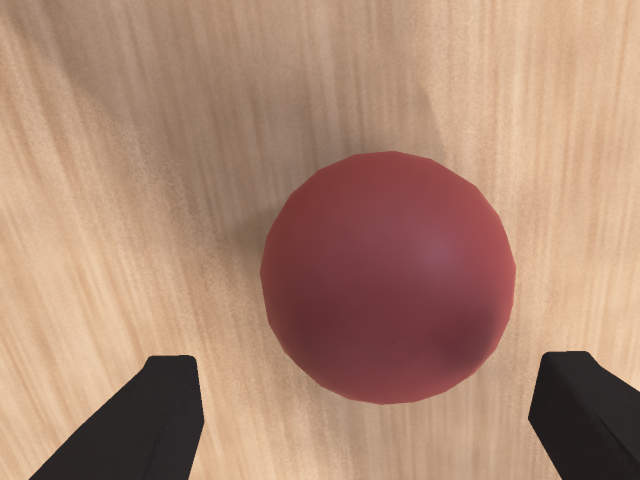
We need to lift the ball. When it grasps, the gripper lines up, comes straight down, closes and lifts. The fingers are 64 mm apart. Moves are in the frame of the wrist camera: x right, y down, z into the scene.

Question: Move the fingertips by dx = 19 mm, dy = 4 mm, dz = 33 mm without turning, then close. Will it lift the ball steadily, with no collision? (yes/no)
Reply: no

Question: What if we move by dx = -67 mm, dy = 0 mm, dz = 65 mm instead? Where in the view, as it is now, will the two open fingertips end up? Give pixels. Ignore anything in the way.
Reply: (48, 326) and (242, 325)

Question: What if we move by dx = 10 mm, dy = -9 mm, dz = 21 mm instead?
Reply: (266, 325) and (536, 323)

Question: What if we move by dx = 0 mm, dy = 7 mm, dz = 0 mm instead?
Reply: (201, 428) and (533, 424)
